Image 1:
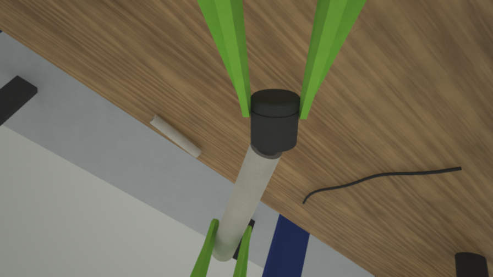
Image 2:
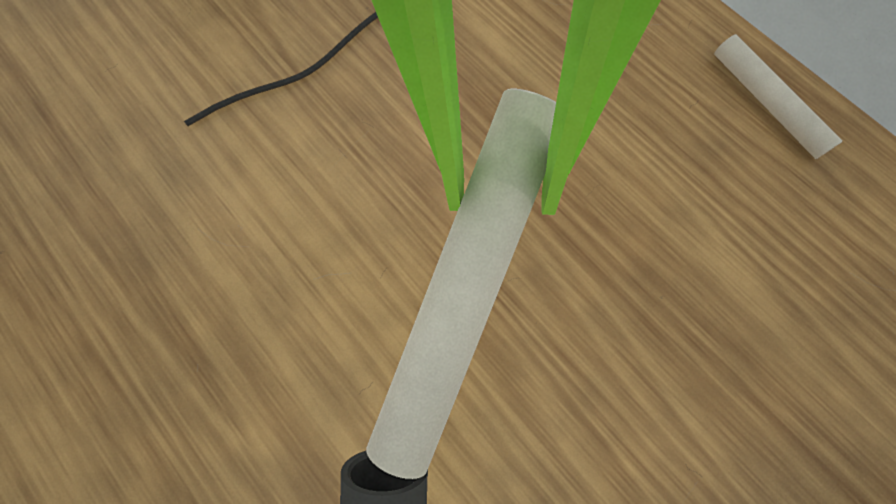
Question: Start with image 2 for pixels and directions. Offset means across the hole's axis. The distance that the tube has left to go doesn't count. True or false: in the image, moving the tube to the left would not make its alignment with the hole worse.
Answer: True
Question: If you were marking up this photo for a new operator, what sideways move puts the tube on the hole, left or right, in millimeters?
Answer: Left, 4 mm
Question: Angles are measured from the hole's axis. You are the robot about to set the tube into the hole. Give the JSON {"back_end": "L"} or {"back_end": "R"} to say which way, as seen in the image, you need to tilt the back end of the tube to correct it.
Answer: {"back_end": "L"}
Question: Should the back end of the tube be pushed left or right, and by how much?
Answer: Left, 19°
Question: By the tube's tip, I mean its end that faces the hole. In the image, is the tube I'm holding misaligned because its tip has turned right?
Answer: No
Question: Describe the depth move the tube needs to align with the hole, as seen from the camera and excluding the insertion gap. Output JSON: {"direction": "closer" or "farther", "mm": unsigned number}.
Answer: {"direction": "farther", "mm": 2}
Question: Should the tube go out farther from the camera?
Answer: Yes
